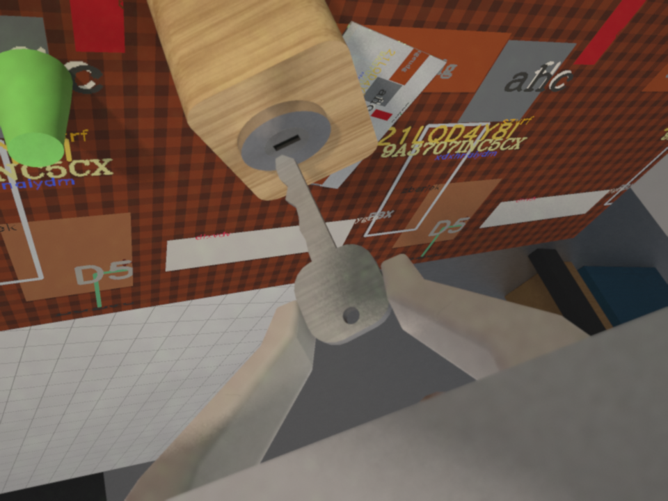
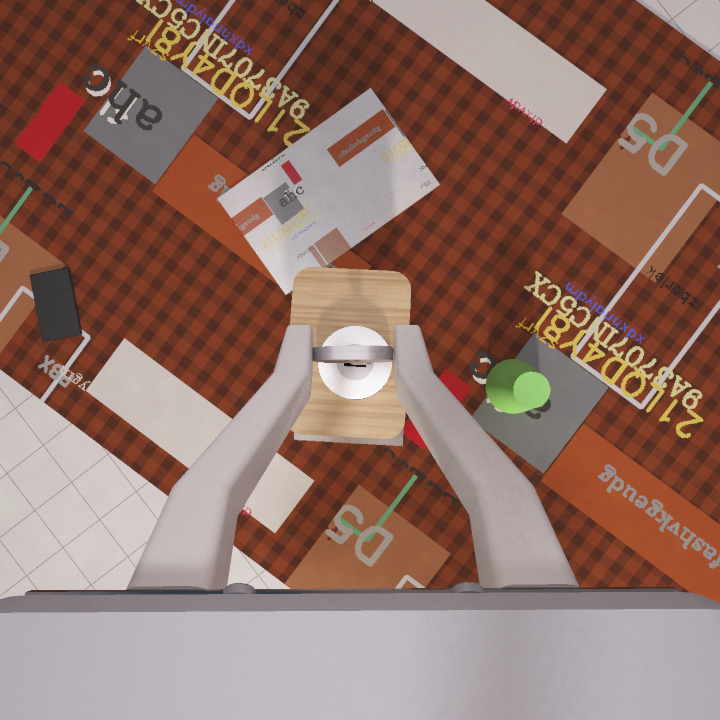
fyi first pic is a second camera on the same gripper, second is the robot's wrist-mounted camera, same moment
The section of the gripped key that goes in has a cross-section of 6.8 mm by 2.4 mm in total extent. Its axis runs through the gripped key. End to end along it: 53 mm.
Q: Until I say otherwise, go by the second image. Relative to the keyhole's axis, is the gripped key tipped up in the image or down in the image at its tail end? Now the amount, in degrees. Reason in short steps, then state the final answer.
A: Tip at (364, 361)
50 mm back along its center line: (351, 353)
If it were straight, that would be at (362, 336)
The difference has a component of 16.6 px down in the image
At about 3.92 px/mm, that's 16.6 / 3.92 = 4.2 mm
Its tail end leans asin(4.2 / 50) = 5° that way, so its tip points up in the image
=> Down, 5°

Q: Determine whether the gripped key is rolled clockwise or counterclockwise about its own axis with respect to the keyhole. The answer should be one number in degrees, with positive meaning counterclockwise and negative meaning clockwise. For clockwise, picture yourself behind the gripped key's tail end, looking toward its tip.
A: +3
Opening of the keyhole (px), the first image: (286, 142)
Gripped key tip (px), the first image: (280, 158)
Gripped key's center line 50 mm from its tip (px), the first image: (355, 321)
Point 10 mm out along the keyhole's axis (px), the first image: (299, 173)
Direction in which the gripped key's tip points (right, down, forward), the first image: [-0.39, -0.82, 0.43]
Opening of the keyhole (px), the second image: (355, 362)
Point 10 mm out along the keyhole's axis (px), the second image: (354, 358)
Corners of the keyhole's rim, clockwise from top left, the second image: (344, 357), (366, 358), (365, 367), (344, 366)
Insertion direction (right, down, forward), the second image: [0.02, 0.13, 0.99]
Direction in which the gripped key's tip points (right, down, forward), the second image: [0.08, 0.04, 1.00]
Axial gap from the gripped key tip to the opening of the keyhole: 3.7 mm
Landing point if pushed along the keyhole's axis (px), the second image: (364, 362)
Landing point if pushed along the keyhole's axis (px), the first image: (276, 147)

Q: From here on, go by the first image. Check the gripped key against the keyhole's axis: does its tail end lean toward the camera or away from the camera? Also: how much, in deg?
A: Toward, 5°

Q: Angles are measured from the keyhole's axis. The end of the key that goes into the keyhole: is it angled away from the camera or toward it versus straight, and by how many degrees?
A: Away from the camera, 5°

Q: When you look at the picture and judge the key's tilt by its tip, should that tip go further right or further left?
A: The tip should go further right.

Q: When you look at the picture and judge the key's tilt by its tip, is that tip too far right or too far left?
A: The tip is too far left.
